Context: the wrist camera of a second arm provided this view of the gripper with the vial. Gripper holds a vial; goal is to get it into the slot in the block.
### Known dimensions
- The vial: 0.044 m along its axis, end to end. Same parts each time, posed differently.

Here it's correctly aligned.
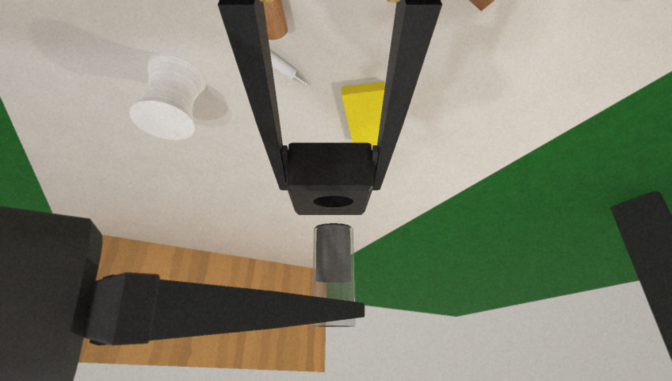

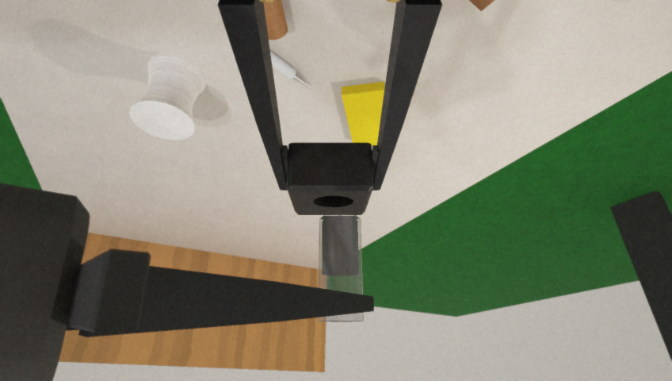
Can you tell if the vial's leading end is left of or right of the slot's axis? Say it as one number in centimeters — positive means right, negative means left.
0.31
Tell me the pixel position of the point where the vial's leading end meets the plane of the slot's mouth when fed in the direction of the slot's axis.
(339, 196)
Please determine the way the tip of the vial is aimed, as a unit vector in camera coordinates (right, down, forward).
[0.00, -0.94, 0.33]

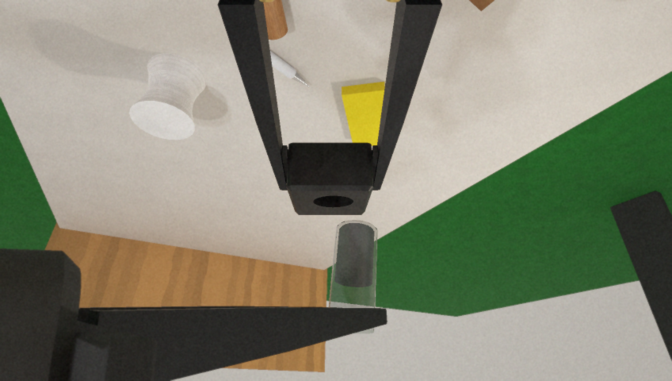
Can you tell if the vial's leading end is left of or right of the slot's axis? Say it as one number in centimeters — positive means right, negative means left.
1.11
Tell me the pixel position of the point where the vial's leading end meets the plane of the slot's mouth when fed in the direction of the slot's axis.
(356, 197)
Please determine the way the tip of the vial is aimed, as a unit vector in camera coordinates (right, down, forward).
[0.10, -0.86, 0.50]

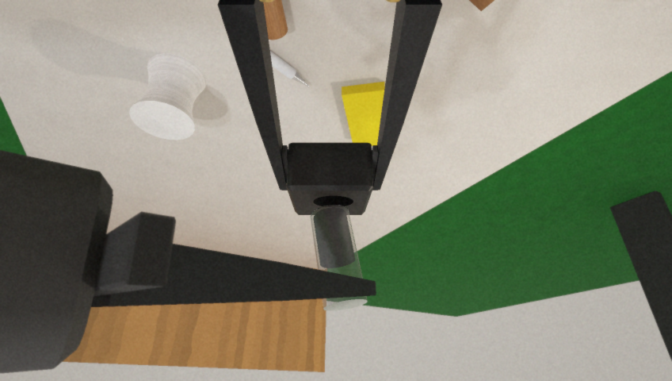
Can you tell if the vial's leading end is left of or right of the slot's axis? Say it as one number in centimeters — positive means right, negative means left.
-0.20
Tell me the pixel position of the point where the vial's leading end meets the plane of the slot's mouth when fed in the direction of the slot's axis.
(329, 202)
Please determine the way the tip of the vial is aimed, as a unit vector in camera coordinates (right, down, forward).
[-0.16, -0.86, 0.49]

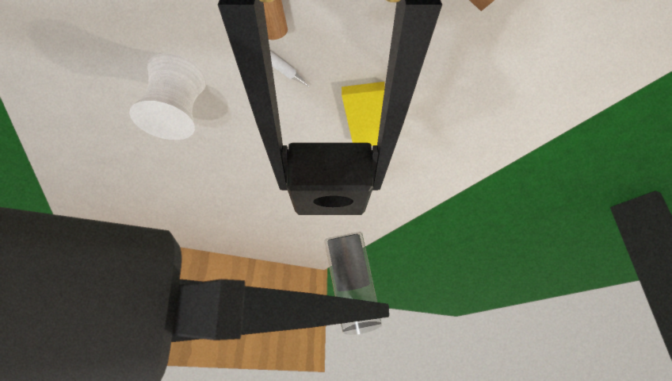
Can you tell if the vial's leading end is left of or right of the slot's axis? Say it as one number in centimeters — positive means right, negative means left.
0.46
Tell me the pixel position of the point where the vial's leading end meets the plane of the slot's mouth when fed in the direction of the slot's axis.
(342, 204)
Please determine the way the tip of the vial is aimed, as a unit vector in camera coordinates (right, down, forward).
[-0.20, -0.97, 0.14]

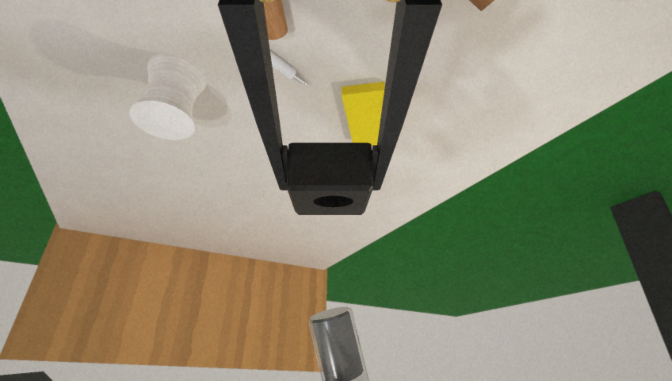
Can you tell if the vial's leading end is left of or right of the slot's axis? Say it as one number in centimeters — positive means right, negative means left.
-0.17
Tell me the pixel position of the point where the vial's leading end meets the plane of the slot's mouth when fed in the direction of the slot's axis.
(329, 197)
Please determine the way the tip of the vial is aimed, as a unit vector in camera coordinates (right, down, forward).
[-0.24, -0.96, 0.15]

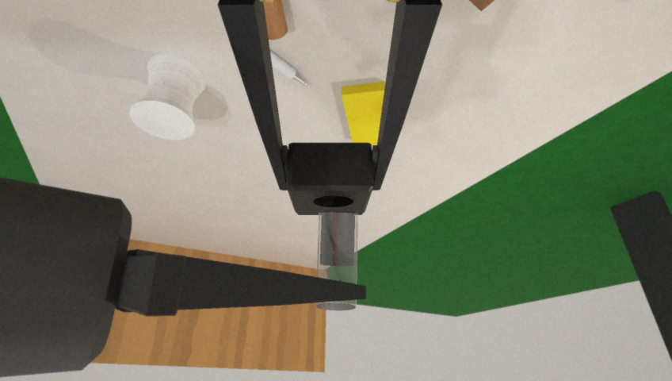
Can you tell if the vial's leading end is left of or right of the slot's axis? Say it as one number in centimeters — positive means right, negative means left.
0.25
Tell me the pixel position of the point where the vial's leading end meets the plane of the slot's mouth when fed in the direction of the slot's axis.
(338, 201)
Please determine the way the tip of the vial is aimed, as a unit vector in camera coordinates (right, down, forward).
[0.03, -0.99, 0.14]

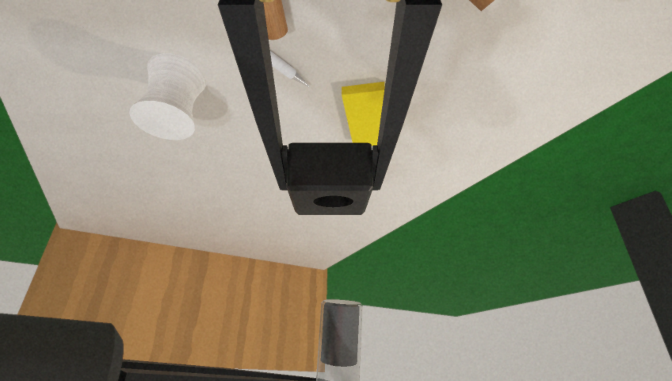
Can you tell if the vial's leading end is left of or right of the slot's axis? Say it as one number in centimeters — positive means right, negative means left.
0.38
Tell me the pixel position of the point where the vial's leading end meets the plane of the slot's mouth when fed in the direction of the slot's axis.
(340, 203)
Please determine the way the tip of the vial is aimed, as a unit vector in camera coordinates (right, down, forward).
[0.06, -0.98, 0.21]
